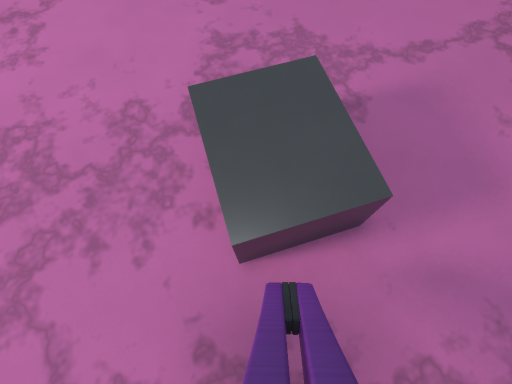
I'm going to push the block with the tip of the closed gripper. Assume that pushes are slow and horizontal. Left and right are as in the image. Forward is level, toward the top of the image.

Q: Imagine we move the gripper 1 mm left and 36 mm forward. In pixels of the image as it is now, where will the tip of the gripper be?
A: (281, 197)

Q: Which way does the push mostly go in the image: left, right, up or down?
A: up

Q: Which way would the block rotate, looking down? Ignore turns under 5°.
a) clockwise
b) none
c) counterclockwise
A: b

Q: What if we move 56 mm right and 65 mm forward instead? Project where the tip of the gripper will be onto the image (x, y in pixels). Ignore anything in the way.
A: (404, 138)

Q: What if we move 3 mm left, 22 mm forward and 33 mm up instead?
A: (284, 198)

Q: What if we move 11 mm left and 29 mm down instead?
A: (259, 294)

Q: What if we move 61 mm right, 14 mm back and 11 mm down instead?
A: (448, 330)

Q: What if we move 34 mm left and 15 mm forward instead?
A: (199, 248)

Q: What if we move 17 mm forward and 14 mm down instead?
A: (283, 251)

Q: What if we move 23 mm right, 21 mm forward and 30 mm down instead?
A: (327, 249)
